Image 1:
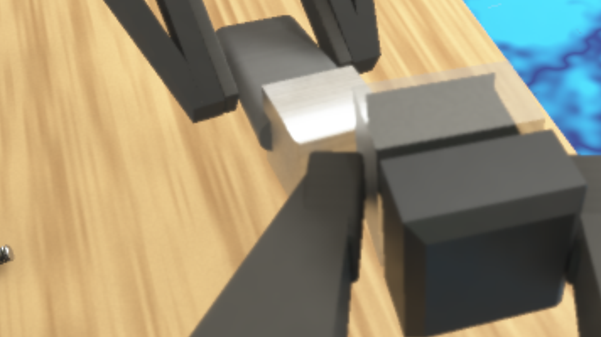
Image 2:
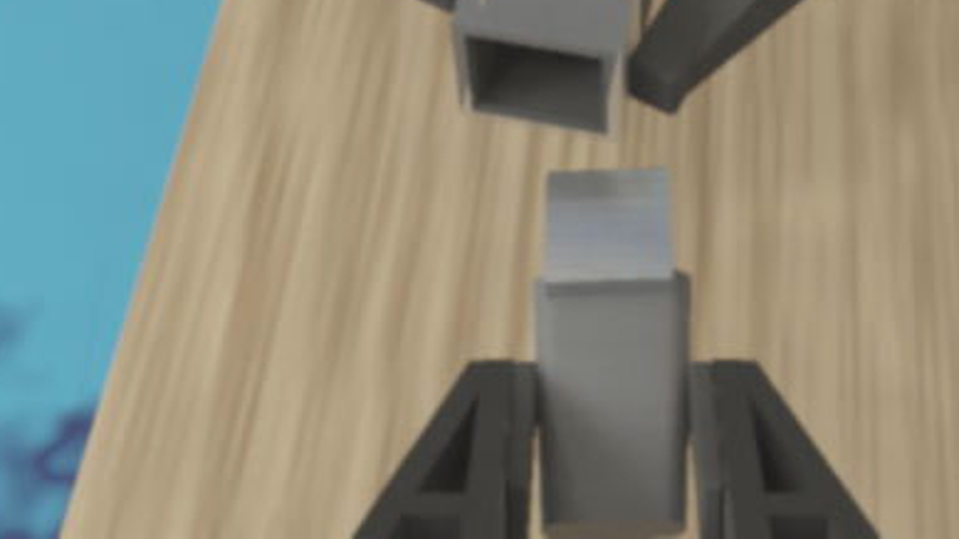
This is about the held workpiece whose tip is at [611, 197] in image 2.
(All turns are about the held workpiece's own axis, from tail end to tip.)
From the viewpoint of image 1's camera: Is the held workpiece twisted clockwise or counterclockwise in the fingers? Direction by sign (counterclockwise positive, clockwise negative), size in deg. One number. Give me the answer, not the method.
-4
